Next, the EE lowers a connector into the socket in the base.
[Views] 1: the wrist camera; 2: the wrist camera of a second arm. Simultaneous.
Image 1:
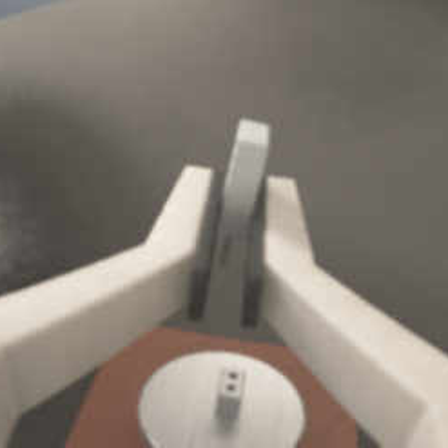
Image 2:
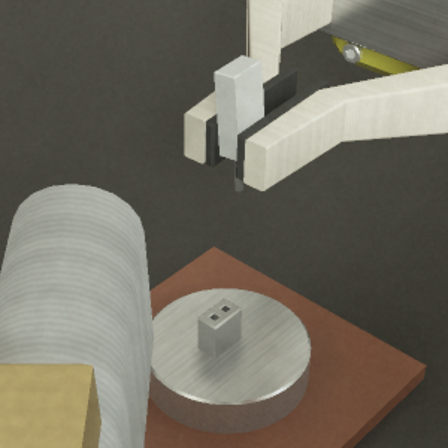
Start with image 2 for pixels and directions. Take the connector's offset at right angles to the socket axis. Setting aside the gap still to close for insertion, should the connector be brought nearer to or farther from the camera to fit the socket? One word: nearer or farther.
farther

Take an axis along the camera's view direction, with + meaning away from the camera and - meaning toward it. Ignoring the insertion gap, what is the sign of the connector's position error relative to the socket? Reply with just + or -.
-

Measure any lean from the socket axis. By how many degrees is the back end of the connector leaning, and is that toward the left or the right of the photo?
5°, toward the left.

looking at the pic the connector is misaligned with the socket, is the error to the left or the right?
to the right

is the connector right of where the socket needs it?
yes

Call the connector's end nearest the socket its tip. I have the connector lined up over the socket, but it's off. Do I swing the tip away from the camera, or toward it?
Away from the camera.

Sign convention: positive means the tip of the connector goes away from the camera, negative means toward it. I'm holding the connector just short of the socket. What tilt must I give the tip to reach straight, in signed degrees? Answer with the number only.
4
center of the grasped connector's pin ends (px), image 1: (222, 258)
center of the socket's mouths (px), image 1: (232, 381)
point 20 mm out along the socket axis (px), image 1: (242, 316)
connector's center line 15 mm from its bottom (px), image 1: (241, 186)
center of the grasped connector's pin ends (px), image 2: (244, 185)
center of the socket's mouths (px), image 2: (220, 312)
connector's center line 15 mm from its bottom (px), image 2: (240, 114)
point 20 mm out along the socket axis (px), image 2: (221, 235)
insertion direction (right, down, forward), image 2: [-0.04, 0.80, 0.60]
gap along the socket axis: 33.8 mm
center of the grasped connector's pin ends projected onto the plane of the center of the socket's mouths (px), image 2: (239, 320)
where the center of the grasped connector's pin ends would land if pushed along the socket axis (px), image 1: (209, 380)
